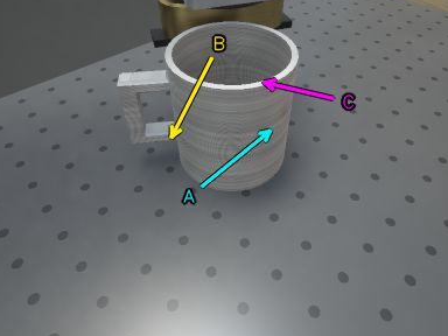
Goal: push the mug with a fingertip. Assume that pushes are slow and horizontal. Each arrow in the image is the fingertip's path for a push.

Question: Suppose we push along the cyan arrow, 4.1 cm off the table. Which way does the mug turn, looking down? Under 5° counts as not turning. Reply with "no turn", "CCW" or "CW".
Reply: CCW
